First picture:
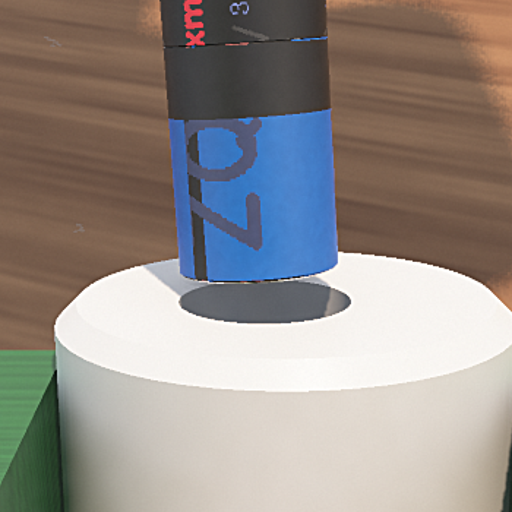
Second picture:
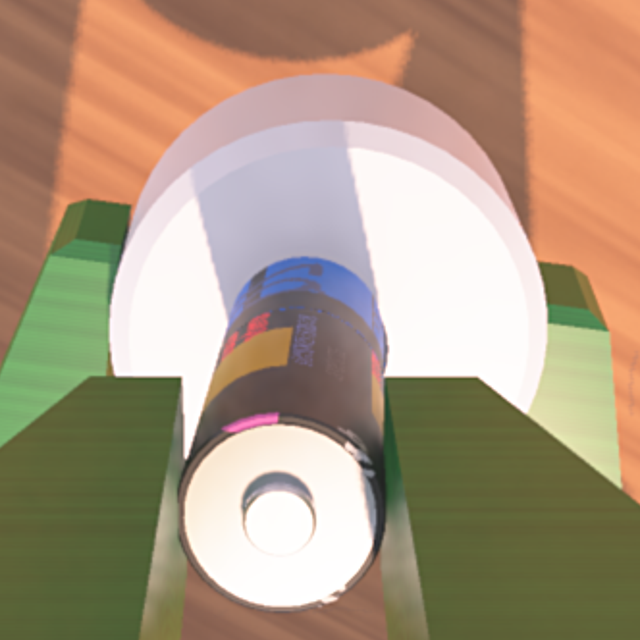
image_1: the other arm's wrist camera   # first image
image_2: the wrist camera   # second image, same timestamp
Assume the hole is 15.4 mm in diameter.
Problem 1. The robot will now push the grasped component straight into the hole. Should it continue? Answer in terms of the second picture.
Not yet. Tilt the grasped component's back end 2° to the right and 5° away from the viewer, pivoting on its leading end. Move the grasped component 2.7 mm away from the viewer. Then slide it straight in.
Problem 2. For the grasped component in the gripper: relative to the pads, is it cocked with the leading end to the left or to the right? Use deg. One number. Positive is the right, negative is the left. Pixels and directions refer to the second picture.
3
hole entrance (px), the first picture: [264, 300]
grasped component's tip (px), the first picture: [259, 270]
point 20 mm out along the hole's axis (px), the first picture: [264, 71]
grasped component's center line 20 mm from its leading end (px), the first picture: [245, 43]
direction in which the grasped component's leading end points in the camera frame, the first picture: [0.06, 0.97, 0.25]
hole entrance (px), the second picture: [307, 351]
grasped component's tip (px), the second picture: [305, 331]
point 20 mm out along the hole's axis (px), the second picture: [310, 430]
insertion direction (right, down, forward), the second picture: [-0.01, -0.37, 0.93]
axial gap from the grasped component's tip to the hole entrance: 2.1 mm
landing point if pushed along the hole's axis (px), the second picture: [305, 324]
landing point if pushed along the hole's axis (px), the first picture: [259, 293]
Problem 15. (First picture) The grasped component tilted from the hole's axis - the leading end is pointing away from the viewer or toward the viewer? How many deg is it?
toward, 4°
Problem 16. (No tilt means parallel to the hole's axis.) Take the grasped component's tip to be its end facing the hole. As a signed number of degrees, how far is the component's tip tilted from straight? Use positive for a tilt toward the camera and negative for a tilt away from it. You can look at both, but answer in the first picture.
+4°
